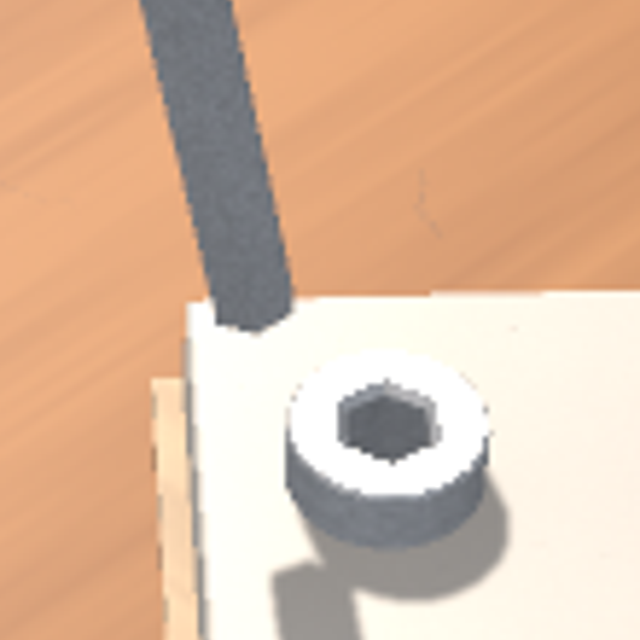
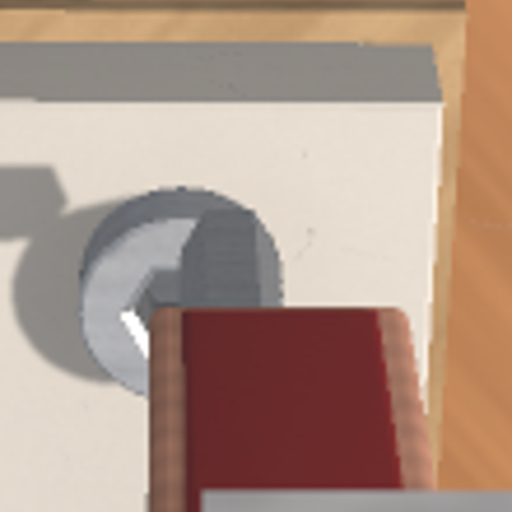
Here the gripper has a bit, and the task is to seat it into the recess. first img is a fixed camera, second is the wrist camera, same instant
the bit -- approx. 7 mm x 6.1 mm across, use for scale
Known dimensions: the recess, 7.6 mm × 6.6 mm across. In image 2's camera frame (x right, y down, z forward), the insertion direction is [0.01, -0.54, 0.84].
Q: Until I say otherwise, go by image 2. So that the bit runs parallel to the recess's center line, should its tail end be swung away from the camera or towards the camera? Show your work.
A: Tip at (228, 248)
10 mm back along its center line: (230, 288)
If it were straight, that would be at (229, 312)
The difference has a component of 22.9 px towards the camera
At about 12.87 px/mm, that's 22.9 / 12.87 = 1.8 mm
Its tail end leans asin(1.8 / 10) = 10° that way, so its tip points away from the camera
So: Away
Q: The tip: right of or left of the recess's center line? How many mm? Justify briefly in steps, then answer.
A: Tip at (228, 248), recess at (180, 315)
Gap along the axis ≈ 9.8 mm
Pushed straight in, it lands at (227, 191)
Its miss has a component of 47.1 px right
Scale that way ≈ 13.04 px/mm
Offset = 47.1 / 13.04 = 3.6 mm
So: 3.6 mm right
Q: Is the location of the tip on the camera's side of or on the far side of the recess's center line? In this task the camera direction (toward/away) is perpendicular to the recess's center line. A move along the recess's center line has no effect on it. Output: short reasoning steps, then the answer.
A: Image 2: tip at (228, 248), recess at (180, 315)
Image 1: tip at (255, 306), recess at (388, 421)
Let g be the gap along the axis, d the offset away from image 2's camera, and s the offset to the right in image 2
s ≈ 3.6 mm
In image 2 it looks -4.9 mm out along the axis: 0.46 g + 0.89 d - 0.02 s = -4.9
In image 1 it looks 8.2 mm out along the axis: 0.68 g + 0.1 d + 0.73 s = 8.2
Solving: g = 9.7 mm, d = -10.5 mm
So: Camera's side
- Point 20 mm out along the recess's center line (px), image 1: (401, 240)
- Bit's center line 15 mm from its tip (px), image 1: (223, 167)
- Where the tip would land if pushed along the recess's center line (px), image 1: (252, 392)
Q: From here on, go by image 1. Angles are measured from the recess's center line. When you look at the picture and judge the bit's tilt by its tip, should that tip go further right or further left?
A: The tip should go further left.
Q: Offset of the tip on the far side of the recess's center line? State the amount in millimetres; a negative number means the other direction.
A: 2.4
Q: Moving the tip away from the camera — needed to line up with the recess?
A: No
